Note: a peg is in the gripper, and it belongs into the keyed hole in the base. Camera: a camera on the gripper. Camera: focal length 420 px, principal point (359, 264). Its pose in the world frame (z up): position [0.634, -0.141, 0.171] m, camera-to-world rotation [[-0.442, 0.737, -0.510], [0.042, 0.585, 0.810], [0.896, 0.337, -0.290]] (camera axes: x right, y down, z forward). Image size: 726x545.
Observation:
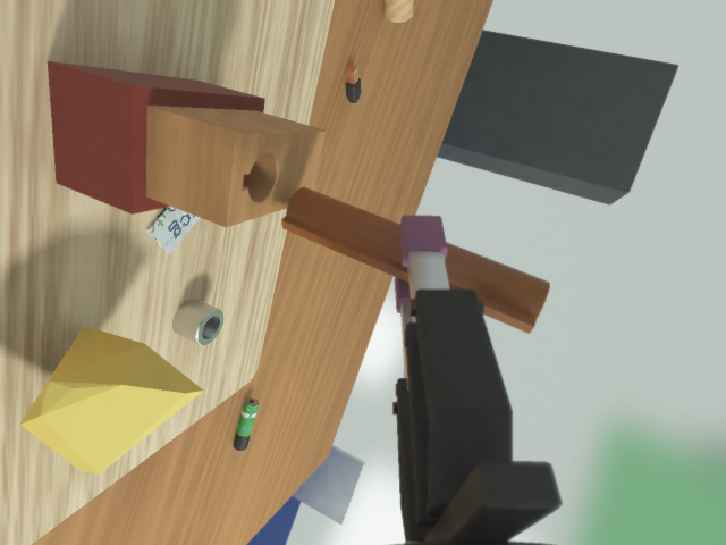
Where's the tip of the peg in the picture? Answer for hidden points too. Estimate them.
(297, 207)
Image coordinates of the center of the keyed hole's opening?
(264, 178)
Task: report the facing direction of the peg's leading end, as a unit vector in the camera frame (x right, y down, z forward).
[-0.88, -0.38, 0.27]
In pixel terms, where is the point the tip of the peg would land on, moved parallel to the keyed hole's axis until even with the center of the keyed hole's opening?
(282, 202)
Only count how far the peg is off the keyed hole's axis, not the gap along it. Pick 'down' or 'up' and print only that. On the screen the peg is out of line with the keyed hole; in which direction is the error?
down
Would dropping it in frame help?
No
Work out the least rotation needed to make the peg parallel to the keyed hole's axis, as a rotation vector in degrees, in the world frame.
[2, -2, 0]
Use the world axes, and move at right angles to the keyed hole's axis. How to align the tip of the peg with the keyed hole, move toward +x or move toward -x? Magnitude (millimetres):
7 mm +x
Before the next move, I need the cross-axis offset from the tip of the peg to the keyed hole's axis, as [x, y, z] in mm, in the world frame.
[6.6, -18.9, 0.0]
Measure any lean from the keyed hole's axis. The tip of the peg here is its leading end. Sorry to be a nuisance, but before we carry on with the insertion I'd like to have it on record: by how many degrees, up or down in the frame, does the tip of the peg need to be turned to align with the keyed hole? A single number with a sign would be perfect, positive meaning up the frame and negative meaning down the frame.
-3°
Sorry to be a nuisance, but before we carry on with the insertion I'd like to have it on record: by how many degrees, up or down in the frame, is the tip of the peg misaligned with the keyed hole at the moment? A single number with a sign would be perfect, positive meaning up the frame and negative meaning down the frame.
+3°
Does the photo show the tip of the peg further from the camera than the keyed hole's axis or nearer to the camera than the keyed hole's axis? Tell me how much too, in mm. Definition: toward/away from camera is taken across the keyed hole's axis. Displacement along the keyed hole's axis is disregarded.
19 mm further
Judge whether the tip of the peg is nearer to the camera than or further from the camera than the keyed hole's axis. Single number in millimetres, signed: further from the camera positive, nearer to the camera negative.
+19
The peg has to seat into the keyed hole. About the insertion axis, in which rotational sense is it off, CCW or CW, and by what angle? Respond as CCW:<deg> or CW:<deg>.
CCW:27
